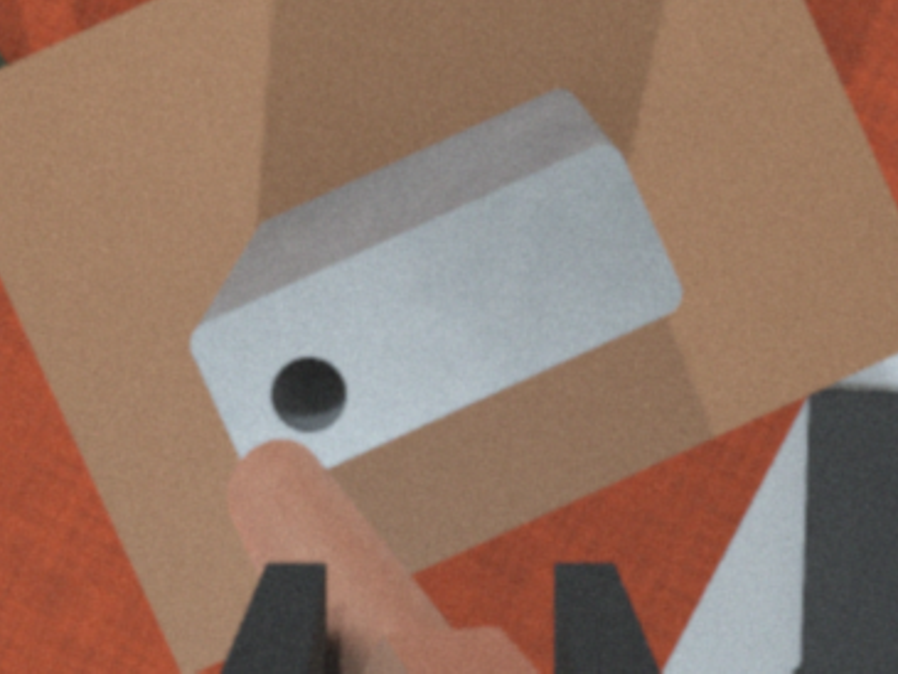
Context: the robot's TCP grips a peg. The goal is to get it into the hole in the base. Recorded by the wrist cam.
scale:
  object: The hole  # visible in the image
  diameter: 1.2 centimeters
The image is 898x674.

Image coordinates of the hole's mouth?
[308, 394]
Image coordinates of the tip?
[276, 490]
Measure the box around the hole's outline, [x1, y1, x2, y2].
[270, 356, 347, 433]
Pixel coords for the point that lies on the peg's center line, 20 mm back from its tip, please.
[314, 551]
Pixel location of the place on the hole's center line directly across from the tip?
[266, 545]
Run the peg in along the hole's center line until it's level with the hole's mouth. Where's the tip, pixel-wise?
[316, 352]
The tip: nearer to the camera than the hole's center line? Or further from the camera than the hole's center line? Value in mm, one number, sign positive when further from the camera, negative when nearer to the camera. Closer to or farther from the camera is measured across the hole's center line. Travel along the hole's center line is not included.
-6.6
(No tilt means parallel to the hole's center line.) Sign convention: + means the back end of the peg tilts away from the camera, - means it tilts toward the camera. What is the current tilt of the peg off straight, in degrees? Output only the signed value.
-13
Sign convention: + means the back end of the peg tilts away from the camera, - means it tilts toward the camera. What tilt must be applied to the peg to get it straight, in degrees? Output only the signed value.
+13
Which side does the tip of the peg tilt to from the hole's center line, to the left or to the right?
left
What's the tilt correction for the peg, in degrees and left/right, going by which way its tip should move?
16° right
